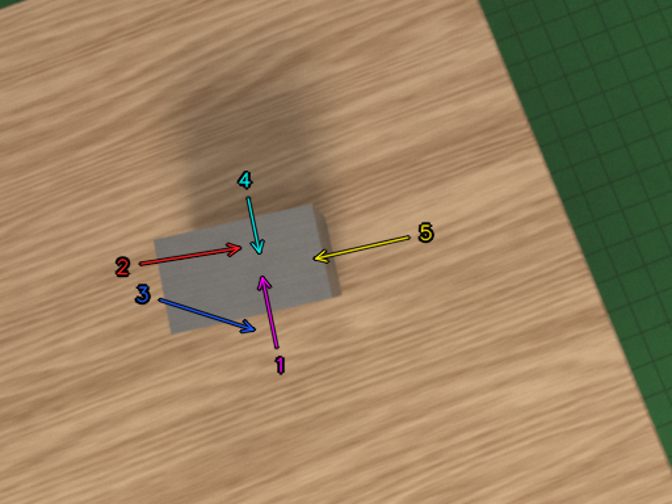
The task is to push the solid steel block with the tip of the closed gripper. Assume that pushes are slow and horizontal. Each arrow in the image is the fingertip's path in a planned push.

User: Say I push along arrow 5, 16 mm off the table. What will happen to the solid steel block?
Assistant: It slides along with almost no turn.
